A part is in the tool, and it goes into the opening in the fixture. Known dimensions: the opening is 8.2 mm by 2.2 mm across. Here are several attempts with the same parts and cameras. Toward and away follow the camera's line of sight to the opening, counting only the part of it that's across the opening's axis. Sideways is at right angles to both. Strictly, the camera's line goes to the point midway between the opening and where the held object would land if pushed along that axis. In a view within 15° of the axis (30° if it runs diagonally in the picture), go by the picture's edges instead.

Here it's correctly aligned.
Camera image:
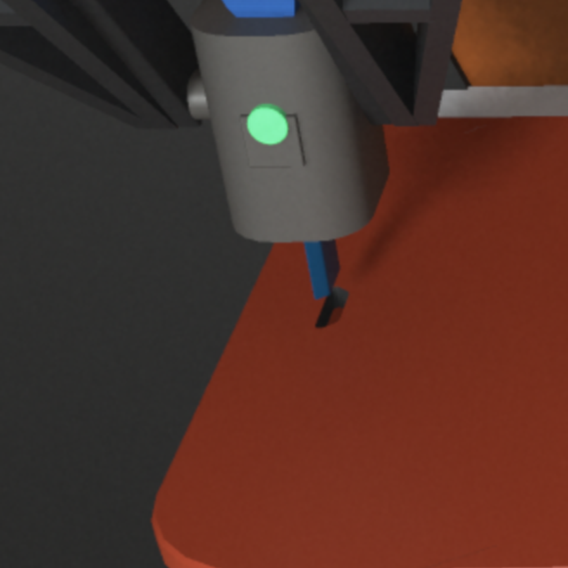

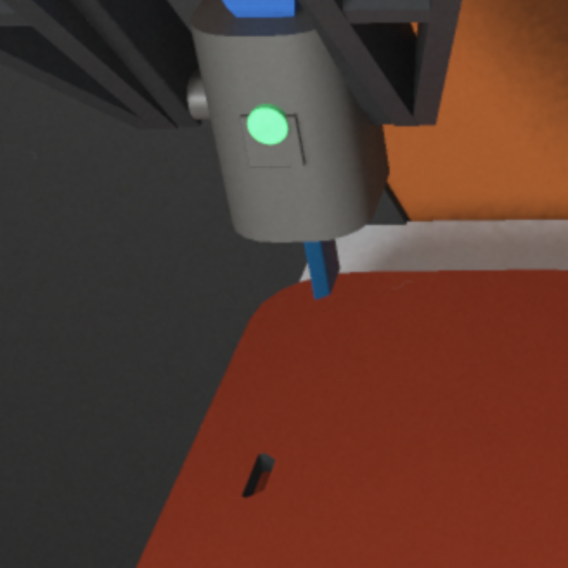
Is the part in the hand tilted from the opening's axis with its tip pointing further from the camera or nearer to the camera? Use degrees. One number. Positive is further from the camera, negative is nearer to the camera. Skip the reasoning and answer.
0

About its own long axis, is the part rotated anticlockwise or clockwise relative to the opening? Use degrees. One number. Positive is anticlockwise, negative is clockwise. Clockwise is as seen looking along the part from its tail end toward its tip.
0
